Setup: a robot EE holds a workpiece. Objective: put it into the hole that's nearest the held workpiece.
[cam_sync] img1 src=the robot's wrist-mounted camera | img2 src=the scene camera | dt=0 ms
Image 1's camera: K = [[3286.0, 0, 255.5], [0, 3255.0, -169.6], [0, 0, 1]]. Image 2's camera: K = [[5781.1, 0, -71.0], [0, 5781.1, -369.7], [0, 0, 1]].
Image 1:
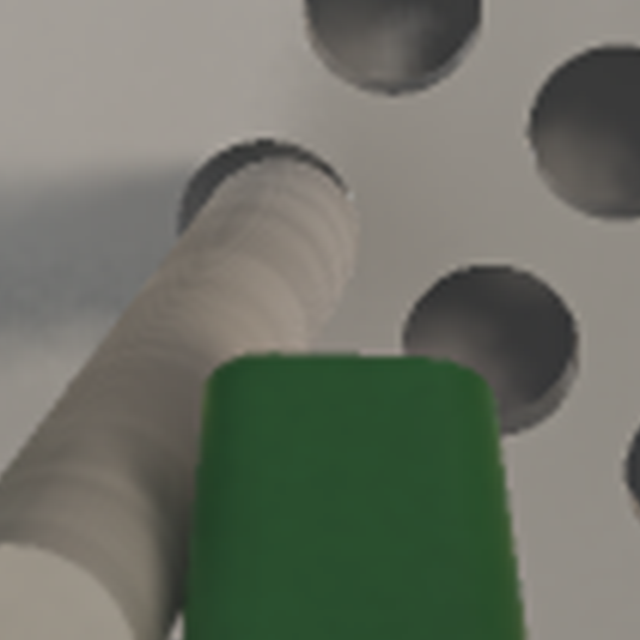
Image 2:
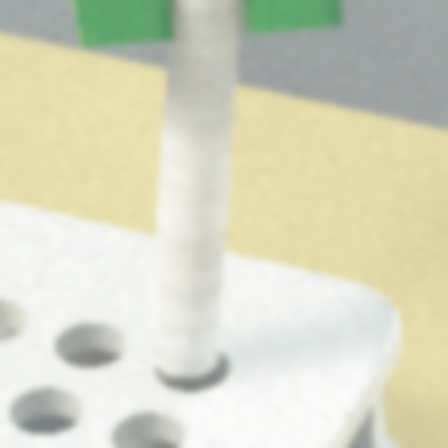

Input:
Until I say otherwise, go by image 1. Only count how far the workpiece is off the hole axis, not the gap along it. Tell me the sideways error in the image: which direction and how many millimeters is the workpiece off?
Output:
Right, 1 mm
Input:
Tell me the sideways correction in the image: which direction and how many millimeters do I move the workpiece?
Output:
Left, 1 mm
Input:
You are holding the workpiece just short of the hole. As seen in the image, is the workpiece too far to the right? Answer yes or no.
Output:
Yes
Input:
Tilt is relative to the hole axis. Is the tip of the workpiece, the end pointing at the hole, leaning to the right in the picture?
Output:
Yes
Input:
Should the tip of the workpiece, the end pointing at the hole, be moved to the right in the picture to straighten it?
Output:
No
